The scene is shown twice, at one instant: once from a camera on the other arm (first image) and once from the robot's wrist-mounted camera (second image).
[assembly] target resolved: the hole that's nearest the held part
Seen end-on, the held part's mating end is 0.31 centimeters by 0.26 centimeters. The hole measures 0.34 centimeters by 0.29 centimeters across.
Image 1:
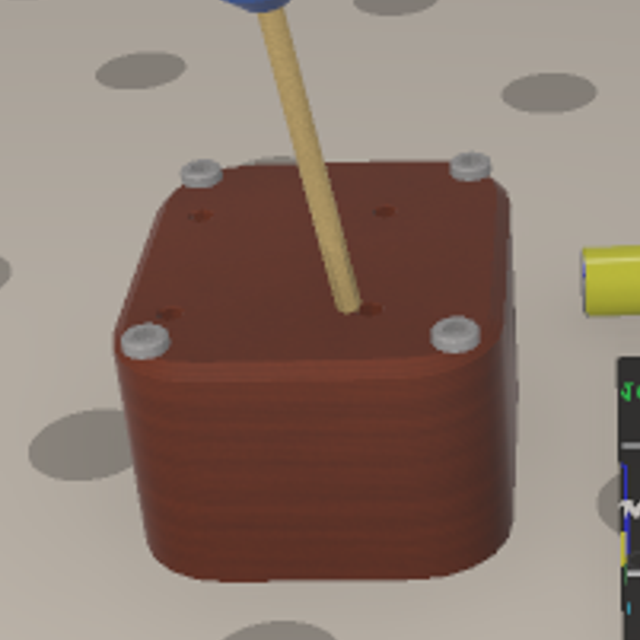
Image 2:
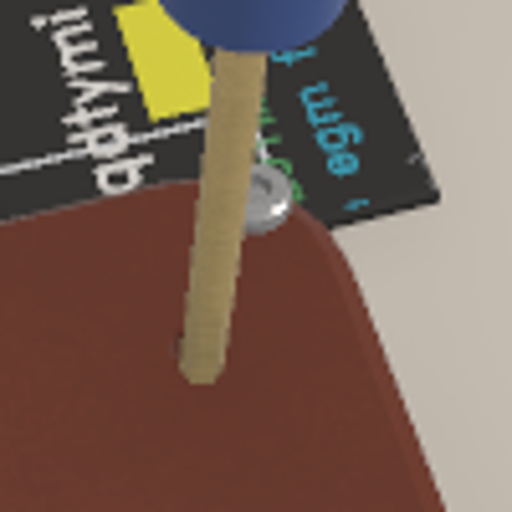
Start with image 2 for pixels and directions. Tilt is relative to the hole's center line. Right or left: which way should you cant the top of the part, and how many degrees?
Left, 6 degrees
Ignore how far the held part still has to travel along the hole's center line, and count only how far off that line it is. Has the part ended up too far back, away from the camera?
No
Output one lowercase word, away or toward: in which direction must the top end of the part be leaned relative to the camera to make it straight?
away
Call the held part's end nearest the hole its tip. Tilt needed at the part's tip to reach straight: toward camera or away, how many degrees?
Toward, 6°
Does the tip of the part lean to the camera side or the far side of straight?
It leans to the far side, by 6°.
